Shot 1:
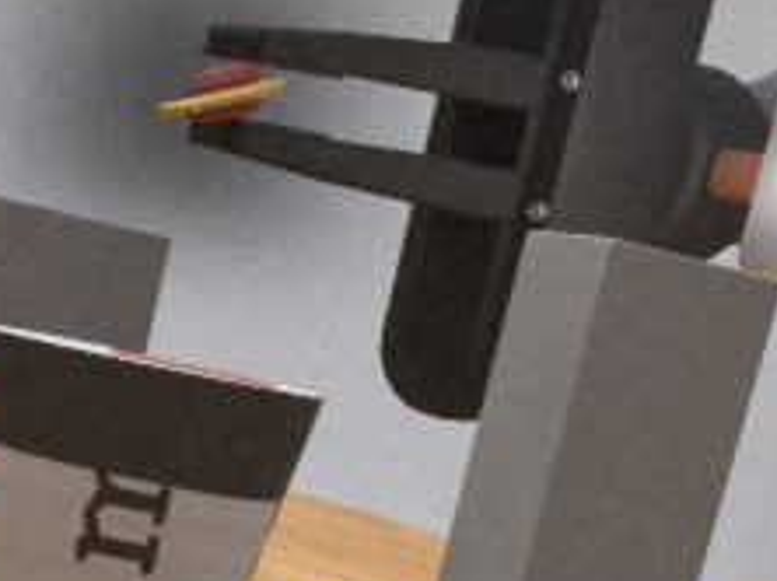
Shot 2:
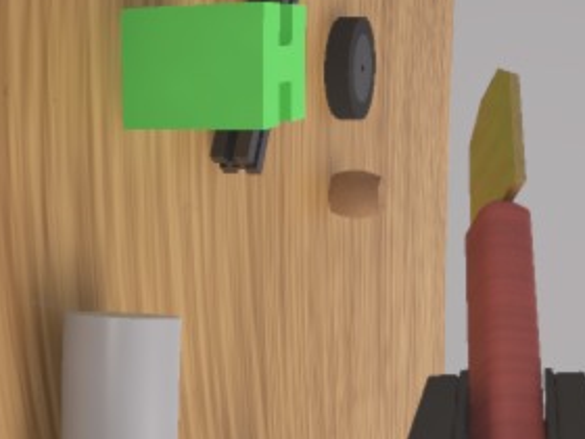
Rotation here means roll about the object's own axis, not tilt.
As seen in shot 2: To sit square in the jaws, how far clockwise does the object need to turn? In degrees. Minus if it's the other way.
-22
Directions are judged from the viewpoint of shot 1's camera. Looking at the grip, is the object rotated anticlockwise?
Yes
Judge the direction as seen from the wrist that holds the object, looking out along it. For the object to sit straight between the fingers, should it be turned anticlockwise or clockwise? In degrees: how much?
22 deg anticlockwise
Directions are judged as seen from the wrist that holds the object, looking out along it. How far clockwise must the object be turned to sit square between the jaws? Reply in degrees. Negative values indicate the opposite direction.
-22
